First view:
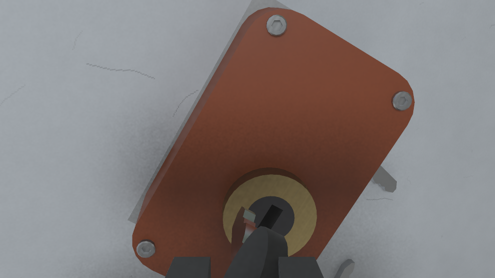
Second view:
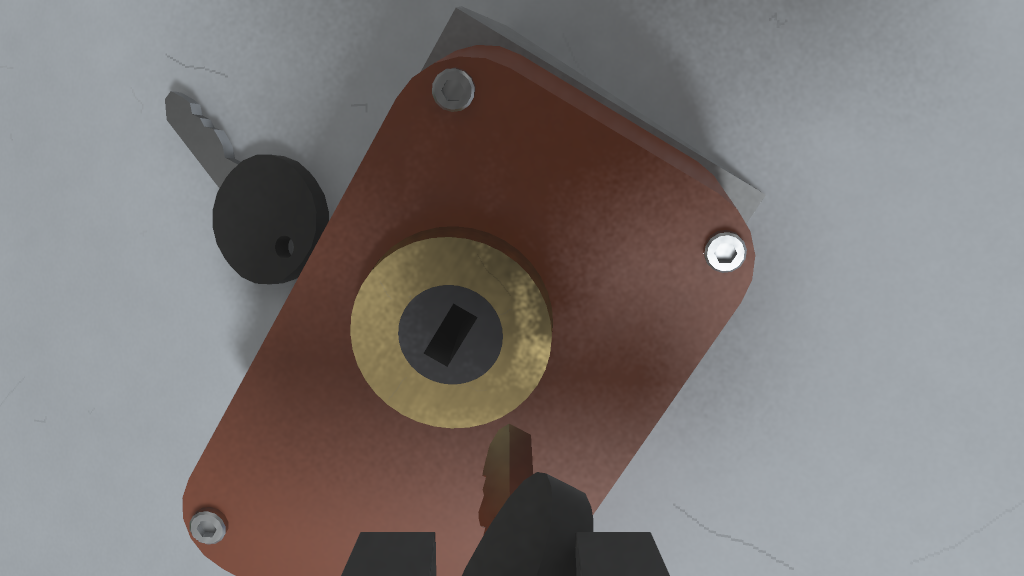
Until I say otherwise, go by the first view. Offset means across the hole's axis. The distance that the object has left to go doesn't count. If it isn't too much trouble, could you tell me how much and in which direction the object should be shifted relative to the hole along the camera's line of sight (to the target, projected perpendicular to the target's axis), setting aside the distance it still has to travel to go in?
9.3 mm away from the camera
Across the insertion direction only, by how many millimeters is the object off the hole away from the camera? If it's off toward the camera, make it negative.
-9.3 mm
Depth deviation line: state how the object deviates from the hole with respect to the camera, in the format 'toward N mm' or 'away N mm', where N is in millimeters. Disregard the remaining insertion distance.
toward 9.3 mm
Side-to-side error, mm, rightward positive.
-5.7 mm
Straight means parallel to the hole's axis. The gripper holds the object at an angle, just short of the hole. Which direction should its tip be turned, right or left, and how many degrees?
Left, 4 degrees
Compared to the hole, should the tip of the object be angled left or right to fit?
Left.
